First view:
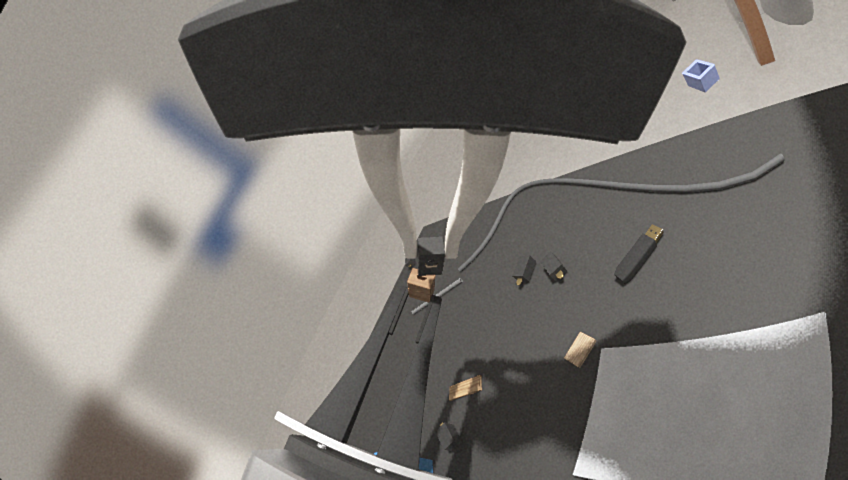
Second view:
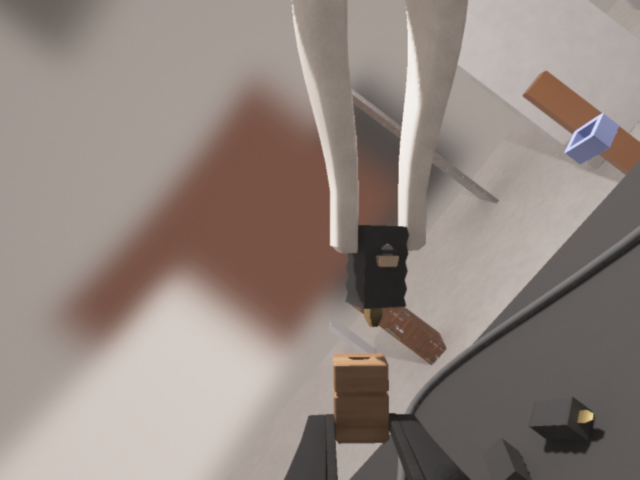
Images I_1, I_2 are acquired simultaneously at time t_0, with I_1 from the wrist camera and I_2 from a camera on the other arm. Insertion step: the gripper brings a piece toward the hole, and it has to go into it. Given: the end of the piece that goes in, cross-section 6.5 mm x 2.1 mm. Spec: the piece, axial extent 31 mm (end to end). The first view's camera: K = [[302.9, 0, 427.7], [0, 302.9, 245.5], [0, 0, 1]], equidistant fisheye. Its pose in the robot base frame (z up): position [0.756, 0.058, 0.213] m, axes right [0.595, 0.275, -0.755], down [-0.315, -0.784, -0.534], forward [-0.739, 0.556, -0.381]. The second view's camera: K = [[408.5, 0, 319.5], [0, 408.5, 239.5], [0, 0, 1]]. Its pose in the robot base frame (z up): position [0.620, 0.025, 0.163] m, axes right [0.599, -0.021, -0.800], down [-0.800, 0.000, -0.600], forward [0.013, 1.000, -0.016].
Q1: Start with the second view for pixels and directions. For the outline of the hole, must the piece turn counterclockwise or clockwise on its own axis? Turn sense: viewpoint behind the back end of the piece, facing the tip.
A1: clockwise
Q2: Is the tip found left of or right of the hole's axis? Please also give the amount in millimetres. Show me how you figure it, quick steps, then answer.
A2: Tip at (374,326), hole at (359,358)
Gap along the axis ≈ 9.6 mm
Pushed straight in, it lands at (374,357)
Its miss has a component of 15.3 px right
Scale that way ≈ 3.27 px/mm
Offset = 15.3 / 3.27 = 4.7 mm
Answer: right, 4.7 mm
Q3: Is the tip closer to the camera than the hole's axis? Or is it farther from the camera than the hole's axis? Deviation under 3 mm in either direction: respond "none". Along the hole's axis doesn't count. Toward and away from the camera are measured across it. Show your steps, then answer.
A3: The second view: tip at (374,326), hole at (359,358)
The first view: tip at (428,272), hole at (421,278)
Let g be the gap along the axis, d the offset away from the second view's camera, and s the offset to the right in the second view
s ≈ 4.7 mm
In the second view it looks 9.4 mm out along the axis: 0.96 g + 0.28 d - 0.01 s = 9.4
In the first view it looks 3.7 mm out along the axis: 0.49 g + 0.79 d - 0.37 s = 3.7
Solving: g = 9.6 mm, d = 1.0 mm
Answer: none
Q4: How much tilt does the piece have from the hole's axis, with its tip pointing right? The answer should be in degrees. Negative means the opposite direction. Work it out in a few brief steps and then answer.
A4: Tip at (374,326)
30 mm back along its center line: (377,229)
If it were straight, that would be at (372,229)
The difference has a component of 4.7 px right
At about 3.29 px/mm, that's 4.7 / 3.29 = 1.4 mm
Its back end leans asin(1.4 / 30) = 3° that way, so its tip points left
Answer: -3
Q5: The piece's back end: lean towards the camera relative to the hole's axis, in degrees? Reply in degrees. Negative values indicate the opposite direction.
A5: 2
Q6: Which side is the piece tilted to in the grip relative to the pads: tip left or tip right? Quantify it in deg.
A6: left, 3°
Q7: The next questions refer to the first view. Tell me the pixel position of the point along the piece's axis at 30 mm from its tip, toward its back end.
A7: (431,246)
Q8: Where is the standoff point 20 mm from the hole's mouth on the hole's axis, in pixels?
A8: (421,261)
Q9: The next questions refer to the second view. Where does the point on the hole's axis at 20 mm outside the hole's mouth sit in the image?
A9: (358,293)
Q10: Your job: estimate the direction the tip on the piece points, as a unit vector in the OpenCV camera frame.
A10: [-0.03, 1.00, 0.04]
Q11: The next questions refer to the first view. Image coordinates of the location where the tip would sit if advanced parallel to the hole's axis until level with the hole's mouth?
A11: (428,279)
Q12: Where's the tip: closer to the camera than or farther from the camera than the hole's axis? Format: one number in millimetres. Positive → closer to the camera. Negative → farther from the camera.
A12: 1.0
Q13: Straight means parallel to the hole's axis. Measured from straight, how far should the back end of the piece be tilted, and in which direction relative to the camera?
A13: 3°, away from the camera
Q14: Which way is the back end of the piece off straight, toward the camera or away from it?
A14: Toward the camera, by 3°.
